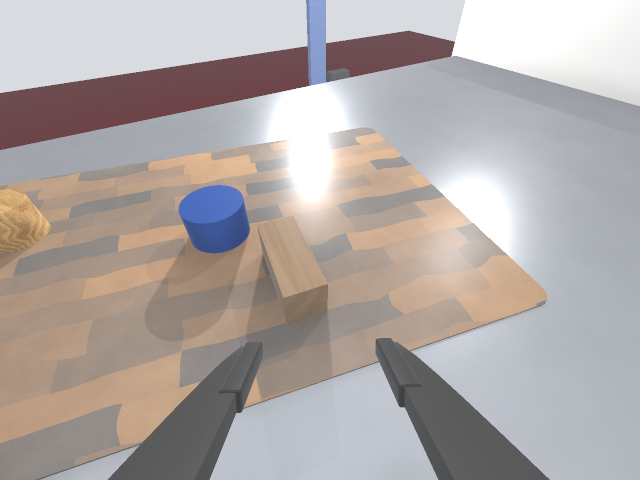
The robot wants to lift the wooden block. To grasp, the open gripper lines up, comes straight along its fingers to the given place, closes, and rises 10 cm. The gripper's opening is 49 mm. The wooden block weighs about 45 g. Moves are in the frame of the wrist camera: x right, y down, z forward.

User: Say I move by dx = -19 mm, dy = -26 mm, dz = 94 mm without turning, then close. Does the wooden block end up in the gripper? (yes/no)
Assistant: yes

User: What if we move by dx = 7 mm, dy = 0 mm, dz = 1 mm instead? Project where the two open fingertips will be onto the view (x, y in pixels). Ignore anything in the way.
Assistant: [279, 348] and [390, 345]

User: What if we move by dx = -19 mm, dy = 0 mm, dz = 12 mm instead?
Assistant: [228, 341] and [331, 337]

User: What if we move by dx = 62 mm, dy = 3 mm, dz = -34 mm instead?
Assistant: [434, 396] and [584, 392]
